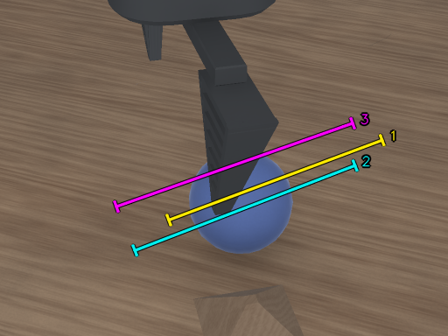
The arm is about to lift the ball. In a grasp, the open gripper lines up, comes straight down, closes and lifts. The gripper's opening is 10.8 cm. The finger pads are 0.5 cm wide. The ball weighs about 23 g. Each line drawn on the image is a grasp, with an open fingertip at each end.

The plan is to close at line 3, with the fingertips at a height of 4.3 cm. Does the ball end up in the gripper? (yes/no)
no
